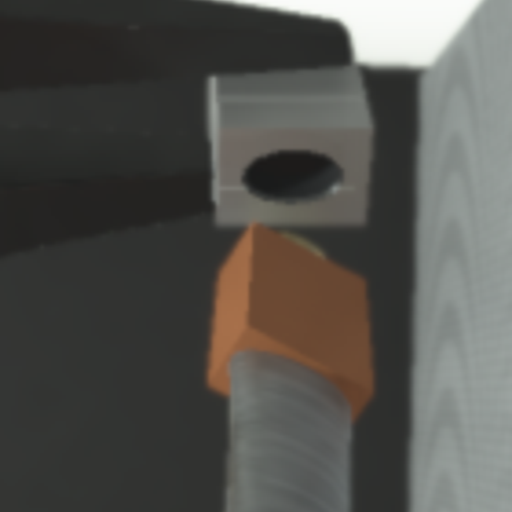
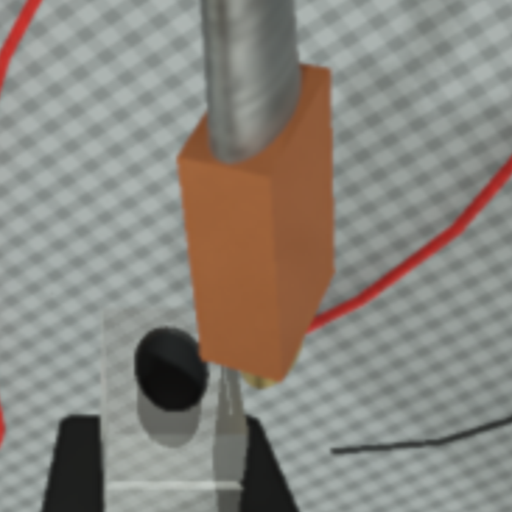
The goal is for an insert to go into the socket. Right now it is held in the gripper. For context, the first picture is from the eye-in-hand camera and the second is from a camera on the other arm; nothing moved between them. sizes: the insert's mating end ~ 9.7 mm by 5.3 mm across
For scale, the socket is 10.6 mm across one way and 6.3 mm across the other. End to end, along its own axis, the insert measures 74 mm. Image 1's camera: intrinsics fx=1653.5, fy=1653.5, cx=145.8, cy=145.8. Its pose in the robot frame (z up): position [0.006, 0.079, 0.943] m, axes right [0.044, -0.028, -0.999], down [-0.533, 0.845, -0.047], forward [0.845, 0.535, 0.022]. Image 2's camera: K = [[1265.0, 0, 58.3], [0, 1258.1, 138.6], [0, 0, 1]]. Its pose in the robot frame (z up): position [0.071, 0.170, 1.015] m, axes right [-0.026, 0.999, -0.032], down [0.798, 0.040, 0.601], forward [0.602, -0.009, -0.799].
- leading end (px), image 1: (292, 256)
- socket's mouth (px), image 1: (293, 177)
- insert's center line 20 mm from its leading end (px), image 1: (291, 340)
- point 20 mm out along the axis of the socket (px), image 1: (307, 280)
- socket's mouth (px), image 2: (171, 367)
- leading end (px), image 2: (272, 352)
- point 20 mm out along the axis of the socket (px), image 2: (182, 202)
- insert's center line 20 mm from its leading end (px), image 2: (261, 199)
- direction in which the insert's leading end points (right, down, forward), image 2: [0.15, 0.76, 0.63]
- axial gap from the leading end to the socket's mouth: 1.8 mm
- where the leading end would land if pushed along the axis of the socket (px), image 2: (270, 366)
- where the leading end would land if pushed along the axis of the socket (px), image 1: (291, 247)

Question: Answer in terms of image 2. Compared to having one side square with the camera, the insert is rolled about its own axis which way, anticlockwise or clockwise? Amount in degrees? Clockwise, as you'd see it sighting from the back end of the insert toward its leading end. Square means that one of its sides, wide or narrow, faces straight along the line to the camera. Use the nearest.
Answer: clockwise, 23°

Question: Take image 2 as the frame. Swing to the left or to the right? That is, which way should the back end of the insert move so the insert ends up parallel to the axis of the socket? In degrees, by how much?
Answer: right, 8°

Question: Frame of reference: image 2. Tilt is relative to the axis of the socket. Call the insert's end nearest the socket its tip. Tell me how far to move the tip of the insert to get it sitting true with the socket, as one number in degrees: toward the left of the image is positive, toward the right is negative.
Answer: 8°

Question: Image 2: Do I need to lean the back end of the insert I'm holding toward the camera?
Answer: No.

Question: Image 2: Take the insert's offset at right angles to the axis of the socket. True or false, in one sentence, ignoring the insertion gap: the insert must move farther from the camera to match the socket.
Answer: False, it must not move farther from the camera.

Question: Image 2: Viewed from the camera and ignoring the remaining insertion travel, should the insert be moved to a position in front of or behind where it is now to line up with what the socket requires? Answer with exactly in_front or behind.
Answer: in_front

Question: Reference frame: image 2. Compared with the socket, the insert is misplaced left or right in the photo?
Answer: Right

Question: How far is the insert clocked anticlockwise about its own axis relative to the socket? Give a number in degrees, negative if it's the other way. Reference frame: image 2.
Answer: -28
